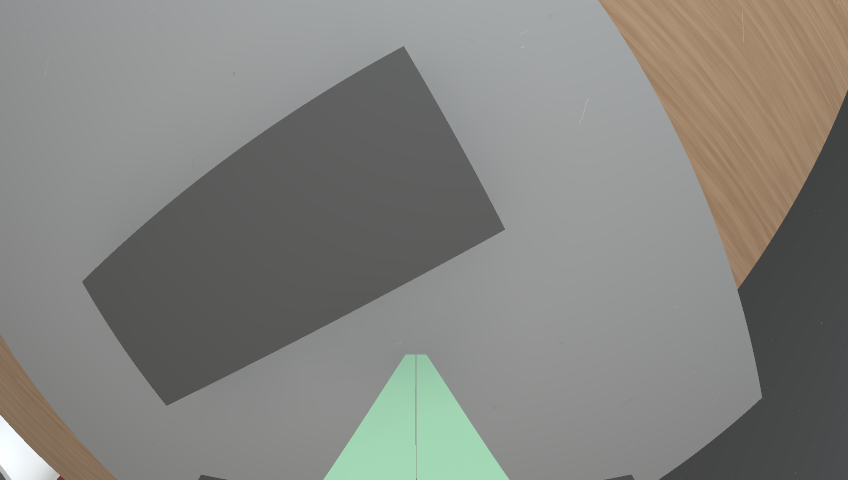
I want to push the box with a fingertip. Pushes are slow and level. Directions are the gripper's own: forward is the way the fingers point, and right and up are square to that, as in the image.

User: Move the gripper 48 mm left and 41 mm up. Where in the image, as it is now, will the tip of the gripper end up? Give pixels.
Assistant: [271, 258]

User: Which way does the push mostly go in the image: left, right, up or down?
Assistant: left

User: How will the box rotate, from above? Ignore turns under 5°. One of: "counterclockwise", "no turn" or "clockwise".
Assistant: no turn

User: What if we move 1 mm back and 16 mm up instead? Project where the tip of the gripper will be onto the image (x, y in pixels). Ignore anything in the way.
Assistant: [416, 333]

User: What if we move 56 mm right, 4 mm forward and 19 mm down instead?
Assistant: [557, 402]

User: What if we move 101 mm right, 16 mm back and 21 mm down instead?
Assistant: [672, 421]

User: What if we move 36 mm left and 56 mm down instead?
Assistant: [331, 476]

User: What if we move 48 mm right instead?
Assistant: [547, 368]
